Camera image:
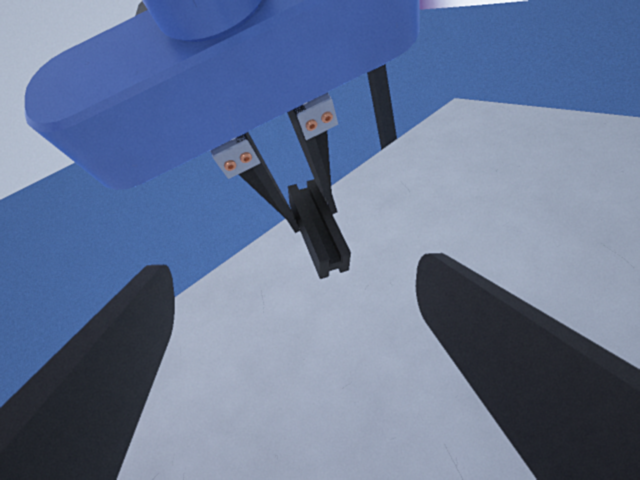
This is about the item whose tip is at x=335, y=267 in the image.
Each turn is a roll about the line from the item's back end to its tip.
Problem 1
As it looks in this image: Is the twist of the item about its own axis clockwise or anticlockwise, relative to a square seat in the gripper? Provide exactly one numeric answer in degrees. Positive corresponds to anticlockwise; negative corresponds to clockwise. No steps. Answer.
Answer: -15
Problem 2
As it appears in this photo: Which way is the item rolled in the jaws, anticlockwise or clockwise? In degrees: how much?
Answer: 15° clockwise
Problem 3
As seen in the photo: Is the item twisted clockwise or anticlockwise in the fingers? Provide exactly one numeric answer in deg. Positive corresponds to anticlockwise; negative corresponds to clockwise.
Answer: -15
